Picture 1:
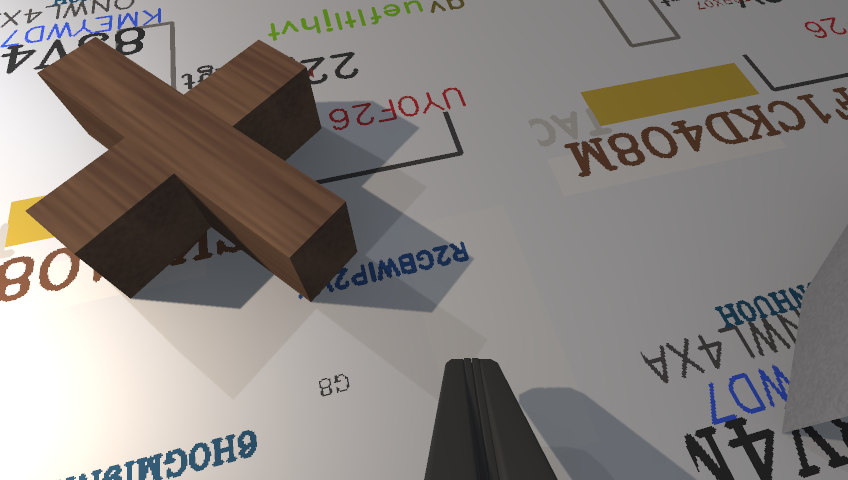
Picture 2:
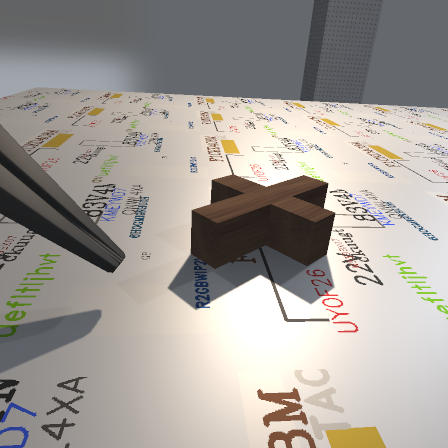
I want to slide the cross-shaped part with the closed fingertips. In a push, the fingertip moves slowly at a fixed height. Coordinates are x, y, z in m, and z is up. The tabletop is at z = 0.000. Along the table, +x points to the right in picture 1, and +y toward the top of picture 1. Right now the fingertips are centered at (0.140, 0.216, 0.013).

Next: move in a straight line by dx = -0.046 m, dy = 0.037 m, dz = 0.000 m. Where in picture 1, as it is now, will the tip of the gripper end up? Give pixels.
(265, 209)

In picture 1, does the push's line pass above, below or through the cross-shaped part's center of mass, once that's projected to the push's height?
Through it

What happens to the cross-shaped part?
It slides along with almost no turn.
